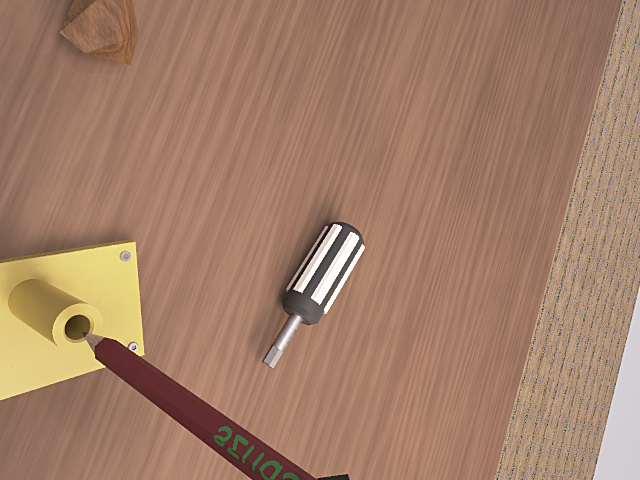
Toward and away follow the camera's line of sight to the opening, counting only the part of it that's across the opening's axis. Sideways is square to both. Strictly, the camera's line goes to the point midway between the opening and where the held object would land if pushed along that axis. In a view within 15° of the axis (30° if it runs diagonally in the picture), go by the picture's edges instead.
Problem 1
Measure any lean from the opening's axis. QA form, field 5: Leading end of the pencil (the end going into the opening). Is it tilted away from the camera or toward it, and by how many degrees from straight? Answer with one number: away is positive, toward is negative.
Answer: -6.5°

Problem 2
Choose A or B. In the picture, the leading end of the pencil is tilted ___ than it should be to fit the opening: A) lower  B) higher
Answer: B
